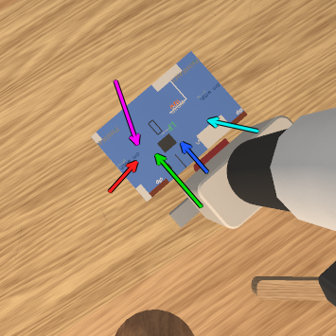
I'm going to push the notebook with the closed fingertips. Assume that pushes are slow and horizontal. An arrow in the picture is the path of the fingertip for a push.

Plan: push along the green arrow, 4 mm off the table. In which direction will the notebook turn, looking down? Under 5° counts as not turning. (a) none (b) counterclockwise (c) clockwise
c
